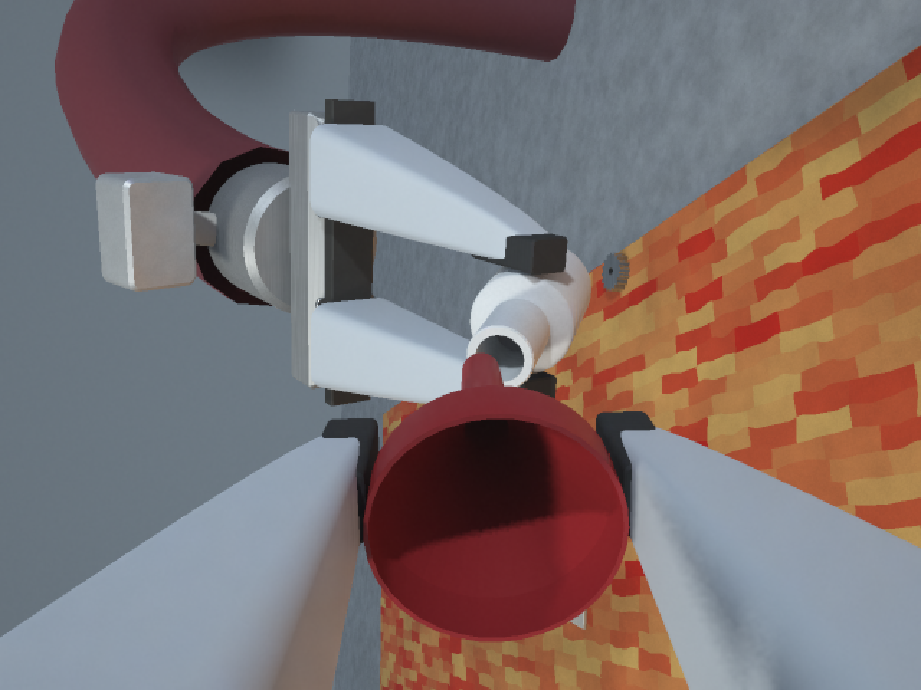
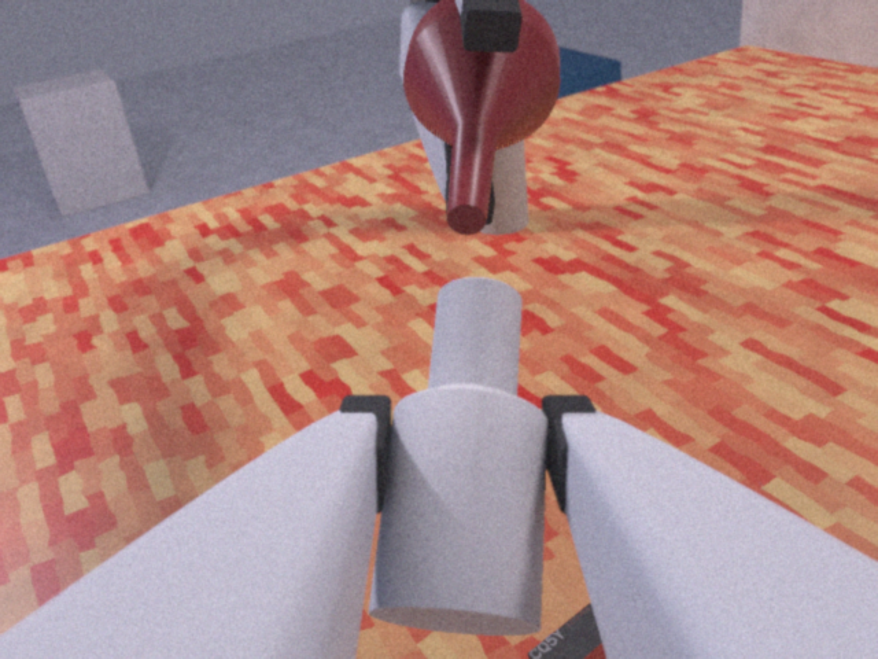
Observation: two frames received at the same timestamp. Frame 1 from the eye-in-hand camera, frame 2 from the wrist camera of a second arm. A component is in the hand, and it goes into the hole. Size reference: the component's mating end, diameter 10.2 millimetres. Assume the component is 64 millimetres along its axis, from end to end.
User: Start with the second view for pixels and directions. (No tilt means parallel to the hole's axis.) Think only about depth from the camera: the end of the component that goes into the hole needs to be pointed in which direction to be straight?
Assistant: Away from the camera
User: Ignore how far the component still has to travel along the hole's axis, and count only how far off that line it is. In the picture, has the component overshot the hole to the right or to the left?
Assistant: It has overshot to the left.
